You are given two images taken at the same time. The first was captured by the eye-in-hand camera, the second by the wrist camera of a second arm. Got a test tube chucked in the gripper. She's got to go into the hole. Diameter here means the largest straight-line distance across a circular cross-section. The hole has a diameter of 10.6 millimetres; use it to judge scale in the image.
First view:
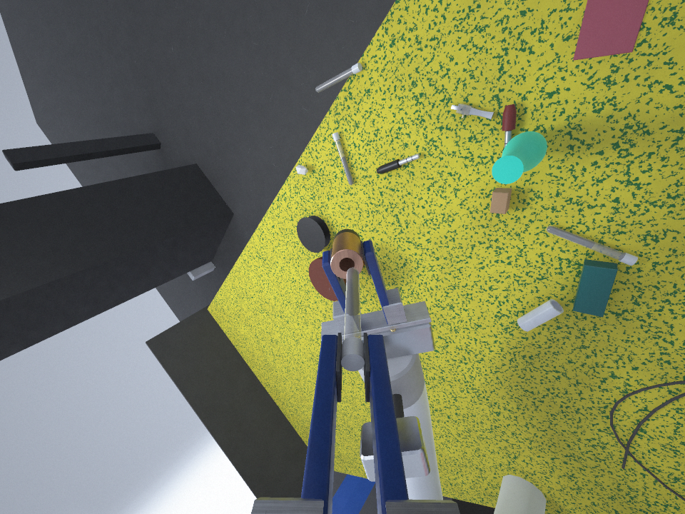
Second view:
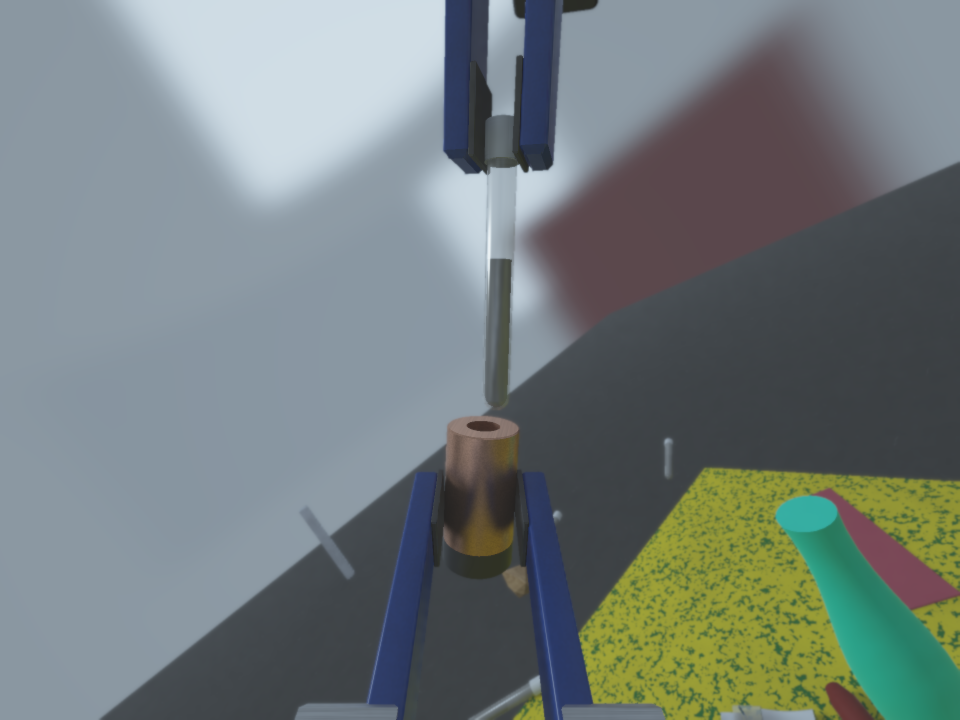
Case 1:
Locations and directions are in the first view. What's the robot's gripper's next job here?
Shift the test tube 4 mm left and 2 mm toward the camera. Then guide it straight in.
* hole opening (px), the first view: (346,264)
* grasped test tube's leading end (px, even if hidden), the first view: (352,270)
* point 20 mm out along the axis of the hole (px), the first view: (346,278)
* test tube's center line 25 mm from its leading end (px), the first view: (352,291)
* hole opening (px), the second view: (483,425)
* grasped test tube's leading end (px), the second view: (495,409)
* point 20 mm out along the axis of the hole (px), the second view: (486,362)
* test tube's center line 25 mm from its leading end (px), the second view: (497,326)
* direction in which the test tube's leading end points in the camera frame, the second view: [-0.02, 0.98, 0.17]
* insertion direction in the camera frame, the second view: [-0.04, 0.99, 0.15]
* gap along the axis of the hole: 6 mm
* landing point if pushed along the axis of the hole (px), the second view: (494,429)
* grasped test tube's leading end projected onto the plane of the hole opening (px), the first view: (352,266)

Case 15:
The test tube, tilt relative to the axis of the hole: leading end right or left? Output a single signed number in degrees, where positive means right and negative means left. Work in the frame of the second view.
1.4
